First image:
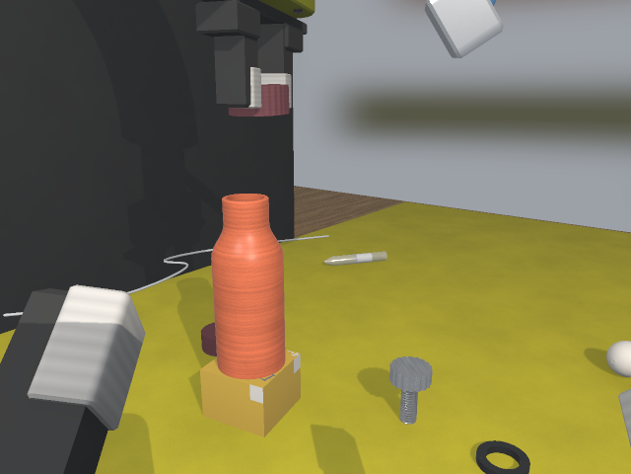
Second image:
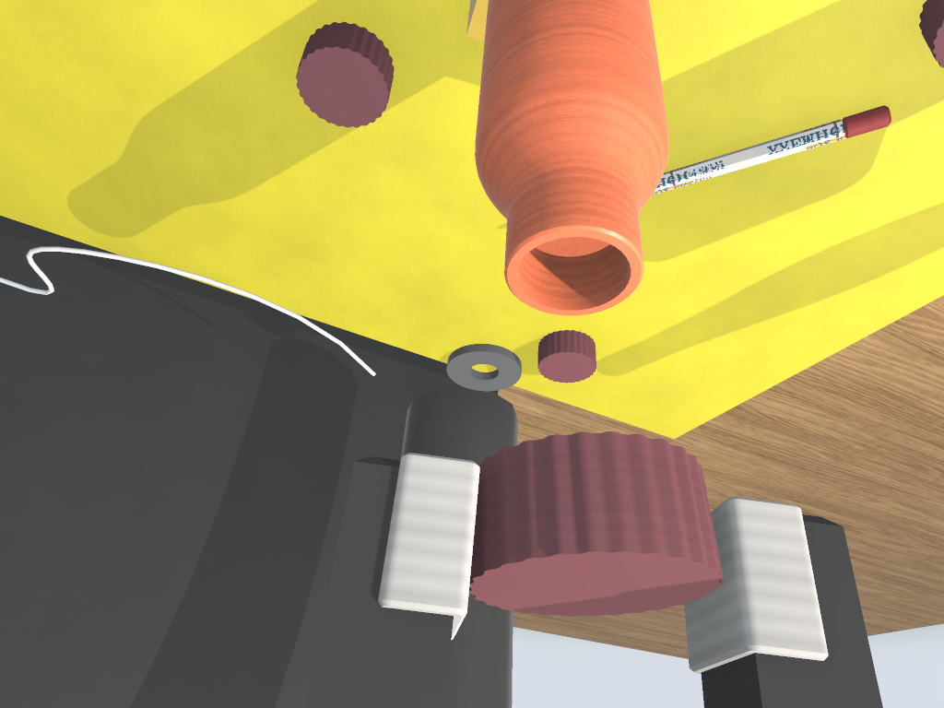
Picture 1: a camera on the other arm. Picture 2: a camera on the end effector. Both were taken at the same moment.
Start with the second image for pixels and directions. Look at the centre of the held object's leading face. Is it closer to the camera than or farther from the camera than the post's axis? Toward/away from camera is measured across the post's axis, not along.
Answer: closer
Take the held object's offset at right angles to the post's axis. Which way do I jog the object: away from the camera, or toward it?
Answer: away
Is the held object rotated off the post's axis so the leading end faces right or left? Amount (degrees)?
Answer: 3° left
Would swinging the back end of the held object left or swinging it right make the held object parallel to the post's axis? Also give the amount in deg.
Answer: 3° left
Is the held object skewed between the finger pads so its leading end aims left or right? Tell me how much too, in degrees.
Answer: 5° left
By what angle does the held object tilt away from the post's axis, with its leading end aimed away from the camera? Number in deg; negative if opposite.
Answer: -1
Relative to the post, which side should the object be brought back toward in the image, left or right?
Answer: Left
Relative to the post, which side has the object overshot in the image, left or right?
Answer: Right
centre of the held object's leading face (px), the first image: (259, 113)
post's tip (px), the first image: (245, 197)
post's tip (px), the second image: (573, 276)
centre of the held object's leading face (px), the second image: (583, 482)
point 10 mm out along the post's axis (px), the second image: (574, 319)
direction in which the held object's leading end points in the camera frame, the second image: [0.01, -0.84, 0.55]
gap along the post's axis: 44.6 mm
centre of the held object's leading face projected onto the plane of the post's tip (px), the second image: (576, 241)
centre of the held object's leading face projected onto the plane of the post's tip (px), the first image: (261, 197)
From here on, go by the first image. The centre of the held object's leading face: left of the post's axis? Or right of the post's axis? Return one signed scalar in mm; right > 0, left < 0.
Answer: 8.9
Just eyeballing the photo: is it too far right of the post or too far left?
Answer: It's too far right.
